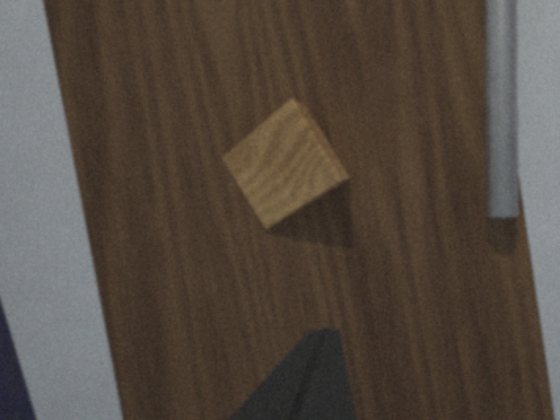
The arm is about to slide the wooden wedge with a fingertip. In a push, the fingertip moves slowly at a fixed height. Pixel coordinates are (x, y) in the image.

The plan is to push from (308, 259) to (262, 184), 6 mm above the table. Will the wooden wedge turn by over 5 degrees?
Yes
